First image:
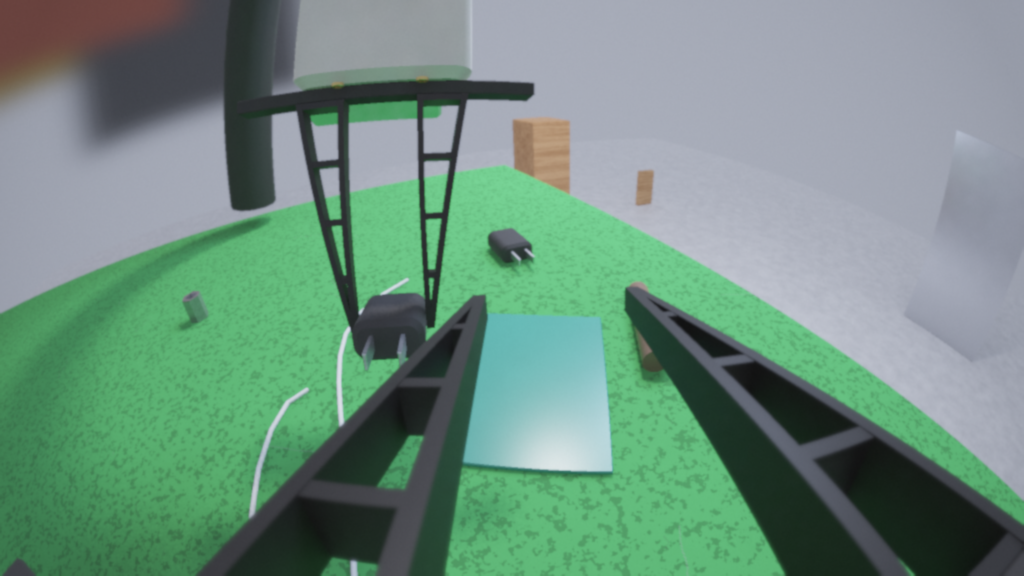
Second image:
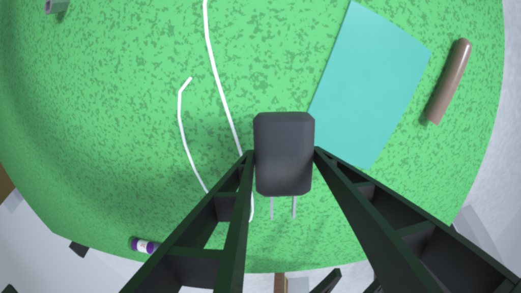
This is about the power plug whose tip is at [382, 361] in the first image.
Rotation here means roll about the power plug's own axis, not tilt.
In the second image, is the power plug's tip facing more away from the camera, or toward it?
Away

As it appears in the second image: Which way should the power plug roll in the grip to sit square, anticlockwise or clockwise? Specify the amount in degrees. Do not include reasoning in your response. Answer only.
0.0°
